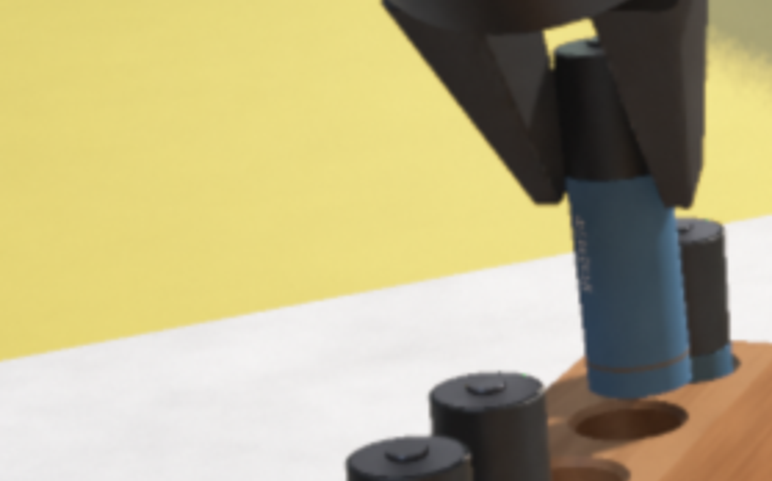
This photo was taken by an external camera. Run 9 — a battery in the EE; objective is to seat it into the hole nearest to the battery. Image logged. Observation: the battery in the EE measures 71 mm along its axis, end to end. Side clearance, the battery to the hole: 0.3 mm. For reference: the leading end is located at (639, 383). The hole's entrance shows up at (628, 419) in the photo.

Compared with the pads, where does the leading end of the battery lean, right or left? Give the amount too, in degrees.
3° right

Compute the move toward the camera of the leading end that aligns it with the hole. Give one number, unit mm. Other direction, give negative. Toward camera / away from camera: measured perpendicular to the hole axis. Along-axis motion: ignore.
0

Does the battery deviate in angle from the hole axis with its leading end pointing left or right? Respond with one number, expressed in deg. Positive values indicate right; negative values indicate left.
2

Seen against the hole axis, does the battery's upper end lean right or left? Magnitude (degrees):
2° left
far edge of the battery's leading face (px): (638, 367)
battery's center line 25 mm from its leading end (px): (627, 264)
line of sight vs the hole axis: 70°
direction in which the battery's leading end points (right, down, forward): [0.09, 0.96, 0.28]
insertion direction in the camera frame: [0.04, 0.95, 0.30]
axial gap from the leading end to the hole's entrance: 8 mm
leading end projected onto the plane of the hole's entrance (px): (642, 418)
